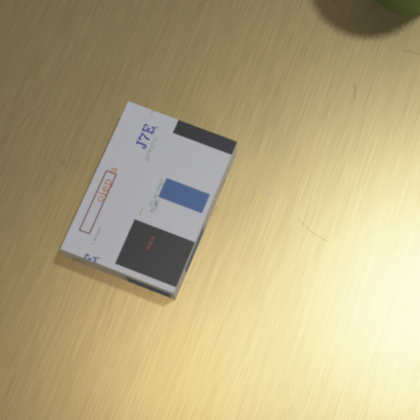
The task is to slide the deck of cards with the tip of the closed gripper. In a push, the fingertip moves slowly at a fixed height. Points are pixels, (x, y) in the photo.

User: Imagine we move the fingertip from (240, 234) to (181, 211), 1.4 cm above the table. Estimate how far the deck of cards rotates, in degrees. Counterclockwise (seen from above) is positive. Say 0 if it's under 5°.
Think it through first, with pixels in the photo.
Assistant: In the photo, it goes mostly left.
The center of mass is at (151, 199).
The push's line passes through the center of mass.
Pushing left, through the center of mass, slides it with almost no turn.
Answer: 0
